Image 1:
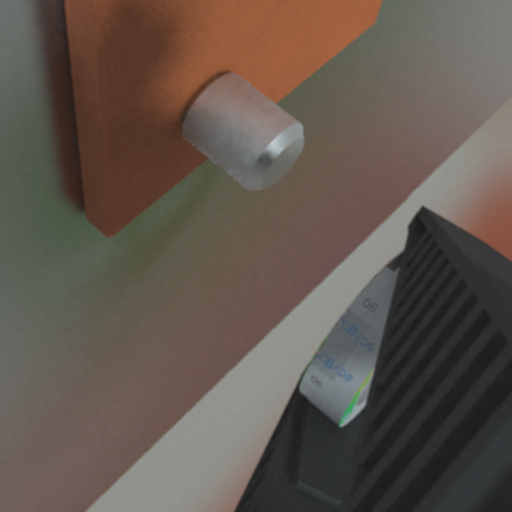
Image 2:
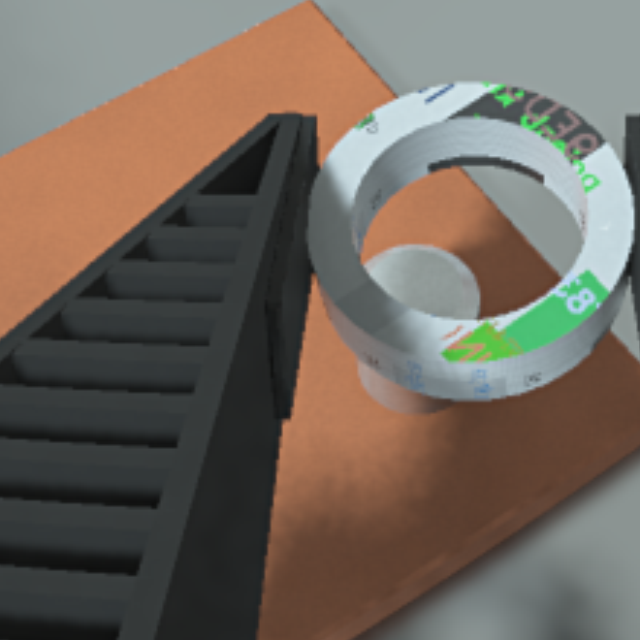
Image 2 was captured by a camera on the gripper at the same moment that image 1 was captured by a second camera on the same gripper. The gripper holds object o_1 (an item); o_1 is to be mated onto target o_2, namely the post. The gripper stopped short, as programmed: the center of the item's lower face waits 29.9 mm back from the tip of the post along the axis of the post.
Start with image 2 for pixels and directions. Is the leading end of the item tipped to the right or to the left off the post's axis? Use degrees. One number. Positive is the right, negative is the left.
3

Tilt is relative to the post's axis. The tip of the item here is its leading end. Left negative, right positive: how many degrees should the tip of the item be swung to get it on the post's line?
-3°

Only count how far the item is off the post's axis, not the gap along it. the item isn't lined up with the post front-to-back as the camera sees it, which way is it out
forward, toward the camera

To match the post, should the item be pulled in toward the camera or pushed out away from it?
Pushed out

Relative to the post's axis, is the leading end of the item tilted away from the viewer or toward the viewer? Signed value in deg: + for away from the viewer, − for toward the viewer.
3

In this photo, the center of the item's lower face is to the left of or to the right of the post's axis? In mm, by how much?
6.4 mm right

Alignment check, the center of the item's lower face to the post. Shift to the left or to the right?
Left

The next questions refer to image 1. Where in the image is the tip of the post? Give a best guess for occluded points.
(283,163)

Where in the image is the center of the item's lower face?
(359,318)

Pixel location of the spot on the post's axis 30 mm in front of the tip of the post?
(410,264)

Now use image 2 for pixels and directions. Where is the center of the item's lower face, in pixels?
(473,259)

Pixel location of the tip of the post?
(413,290)

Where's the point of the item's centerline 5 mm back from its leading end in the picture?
(471,233)

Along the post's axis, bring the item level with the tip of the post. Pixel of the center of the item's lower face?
(473,399)

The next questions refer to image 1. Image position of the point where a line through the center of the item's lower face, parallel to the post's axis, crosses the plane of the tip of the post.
(224,207)
